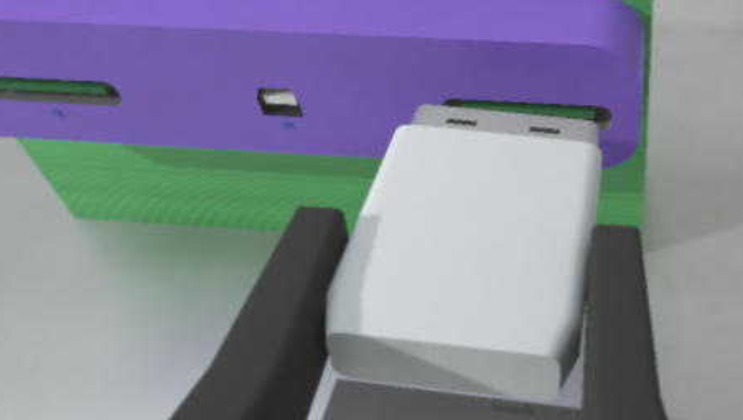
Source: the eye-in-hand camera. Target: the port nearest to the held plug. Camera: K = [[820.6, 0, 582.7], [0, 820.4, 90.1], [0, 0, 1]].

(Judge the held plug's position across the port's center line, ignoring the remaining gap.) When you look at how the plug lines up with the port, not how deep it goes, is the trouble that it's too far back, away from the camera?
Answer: No

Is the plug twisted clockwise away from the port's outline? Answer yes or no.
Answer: Yes

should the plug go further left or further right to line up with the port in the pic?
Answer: further right

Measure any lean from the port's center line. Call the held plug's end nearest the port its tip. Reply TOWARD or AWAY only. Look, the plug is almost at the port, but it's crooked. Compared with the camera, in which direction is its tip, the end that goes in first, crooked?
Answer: AWAY

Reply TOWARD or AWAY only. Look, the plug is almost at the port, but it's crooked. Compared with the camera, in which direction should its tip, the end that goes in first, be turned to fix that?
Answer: TOWARD

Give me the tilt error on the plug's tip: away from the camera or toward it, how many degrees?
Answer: Away from the camera, 5°
